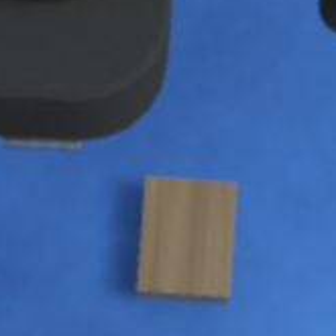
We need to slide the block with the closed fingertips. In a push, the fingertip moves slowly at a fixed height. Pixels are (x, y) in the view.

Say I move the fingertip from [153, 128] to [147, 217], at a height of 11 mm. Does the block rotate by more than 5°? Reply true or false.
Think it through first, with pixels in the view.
In the view, it goes mostly down.
The center of mass is at [186, 241].
The push's line passes left of the center of mass.
Pushing down, left of the center of mass, turns it counterclockwise.
Answer: true
